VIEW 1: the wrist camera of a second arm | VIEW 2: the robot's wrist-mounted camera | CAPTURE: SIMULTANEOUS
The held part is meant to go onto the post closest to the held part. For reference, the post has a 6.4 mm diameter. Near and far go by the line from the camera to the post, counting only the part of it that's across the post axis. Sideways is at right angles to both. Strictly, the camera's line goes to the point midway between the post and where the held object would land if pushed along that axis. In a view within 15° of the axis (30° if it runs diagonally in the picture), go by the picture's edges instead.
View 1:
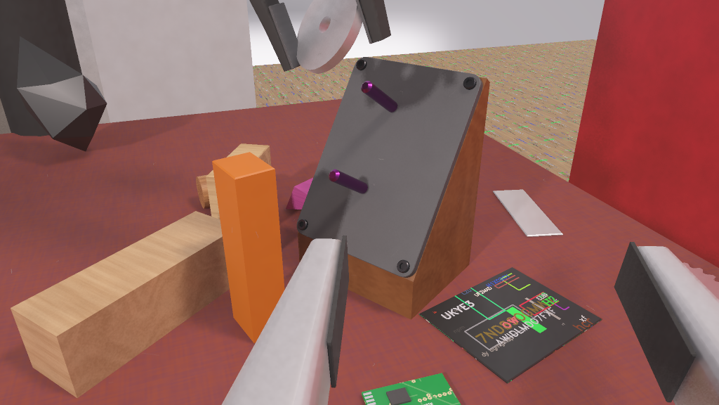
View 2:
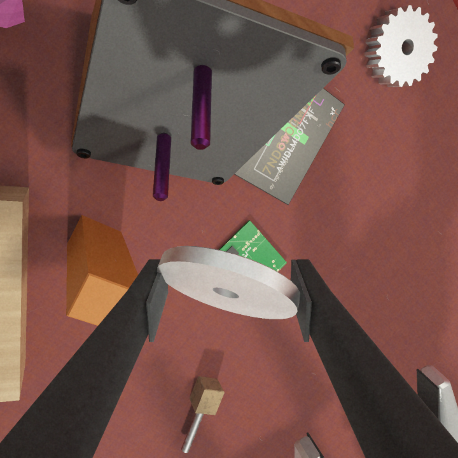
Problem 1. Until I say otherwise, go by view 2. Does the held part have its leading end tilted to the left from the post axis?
no
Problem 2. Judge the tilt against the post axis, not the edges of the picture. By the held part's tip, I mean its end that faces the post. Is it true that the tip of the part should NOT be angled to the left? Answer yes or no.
no
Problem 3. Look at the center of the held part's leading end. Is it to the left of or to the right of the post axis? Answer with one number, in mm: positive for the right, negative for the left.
9.8
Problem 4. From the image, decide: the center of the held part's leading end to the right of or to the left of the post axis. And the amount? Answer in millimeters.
right, 9.8 mm
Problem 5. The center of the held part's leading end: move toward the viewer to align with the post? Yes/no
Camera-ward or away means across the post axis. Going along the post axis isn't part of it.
no
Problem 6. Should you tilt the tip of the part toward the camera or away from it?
toward
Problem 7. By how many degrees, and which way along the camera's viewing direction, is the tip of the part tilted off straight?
5° away from the camera
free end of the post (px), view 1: (365, 85)
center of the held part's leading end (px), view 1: (332, 29)
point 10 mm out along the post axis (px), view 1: (354, 77)
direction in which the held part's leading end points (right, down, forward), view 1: [0.73, 0.24, 0.64]
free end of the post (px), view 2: (200, 147)
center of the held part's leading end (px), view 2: (230, 278)
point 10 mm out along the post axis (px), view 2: (199, 174)
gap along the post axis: 44.2 mm
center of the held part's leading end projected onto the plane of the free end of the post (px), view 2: (231, 139)
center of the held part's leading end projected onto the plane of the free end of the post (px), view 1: (382, 72)
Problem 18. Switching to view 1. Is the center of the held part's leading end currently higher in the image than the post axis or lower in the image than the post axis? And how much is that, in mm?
higher, 10.4 mm
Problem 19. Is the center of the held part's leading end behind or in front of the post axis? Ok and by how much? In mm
in front, 3.4 mm
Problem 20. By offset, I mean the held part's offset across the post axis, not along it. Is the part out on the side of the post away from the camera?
No
